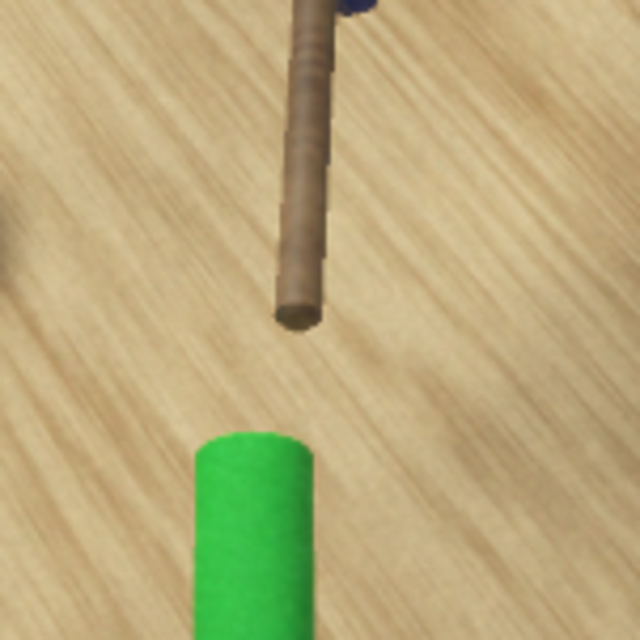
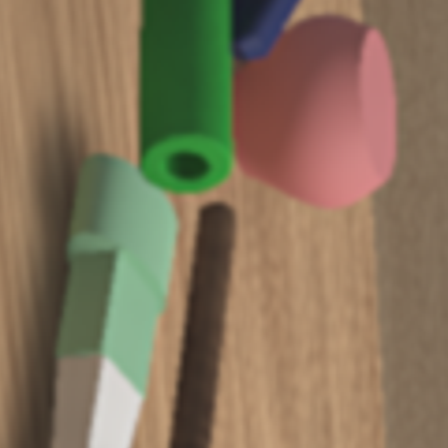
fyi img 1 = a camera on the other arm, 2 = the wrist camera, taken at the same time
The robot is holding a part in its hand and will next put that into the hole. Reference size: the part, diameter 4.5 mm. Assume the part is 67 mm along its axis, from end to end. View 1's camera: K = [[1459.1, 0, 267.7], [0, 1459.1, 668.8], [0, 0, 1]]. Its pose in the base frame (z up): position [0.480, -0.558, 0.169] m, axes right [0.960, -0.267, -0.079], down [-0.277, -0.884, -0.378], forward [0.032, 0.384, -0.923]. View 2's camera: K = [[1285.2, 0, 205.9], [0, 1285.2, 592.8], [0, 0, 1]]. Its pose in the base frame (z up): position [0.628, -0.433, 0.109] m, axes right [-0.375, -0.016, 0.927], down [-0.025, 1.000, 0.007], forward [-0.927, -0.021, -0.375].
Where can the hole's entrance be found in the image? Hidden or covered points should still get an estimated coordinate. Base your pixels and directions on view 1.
(254, 453)

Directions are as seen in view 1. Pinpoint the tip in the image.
(298, 323)

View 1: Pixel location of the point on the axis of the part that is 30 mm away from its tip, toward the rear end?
(311, 65)

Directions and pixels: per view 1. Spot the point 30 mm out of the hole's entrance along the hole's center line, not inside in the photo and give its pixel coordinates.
(253, 173)

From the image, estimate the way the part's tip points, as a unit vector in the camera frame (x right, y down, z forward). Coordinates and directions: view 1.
[-0.05, 0.94, -0.34]

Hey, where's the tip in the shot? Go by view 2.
(218, 209)

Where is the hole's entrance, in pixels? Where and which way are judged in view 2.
(185, 167)

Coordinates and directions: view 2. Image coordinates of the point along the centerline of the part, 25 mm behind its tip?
(194, 409)

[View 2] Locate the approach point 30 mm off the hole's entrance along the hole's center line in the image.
(187, 394)

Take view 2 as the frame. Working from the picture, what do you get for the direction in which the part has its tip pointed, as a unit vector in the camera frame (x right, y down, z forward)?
[0.11, -0.94, 0.33]

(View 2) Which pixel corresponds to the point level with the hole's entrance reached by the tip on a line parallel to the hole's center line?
(217, 131)

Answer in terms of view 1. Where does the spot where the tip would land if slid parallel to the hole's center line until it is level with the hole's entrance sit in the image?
(299, 427)

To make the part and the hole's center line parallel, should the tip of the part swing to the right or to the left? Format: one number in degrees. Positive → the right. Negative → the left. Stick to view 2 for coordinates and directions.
-6.7

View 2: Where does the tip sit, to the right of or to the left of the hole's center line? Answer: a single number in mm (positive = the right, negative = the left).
4

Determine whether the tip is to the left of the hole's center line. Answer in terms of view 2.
No

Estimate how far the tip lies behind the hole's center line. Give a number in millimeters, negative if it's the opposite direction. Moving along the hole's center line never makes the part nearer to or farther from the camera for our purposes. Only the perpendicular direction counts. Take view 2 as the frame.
-6

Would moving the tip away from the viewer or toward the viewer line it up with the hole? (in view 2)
Away
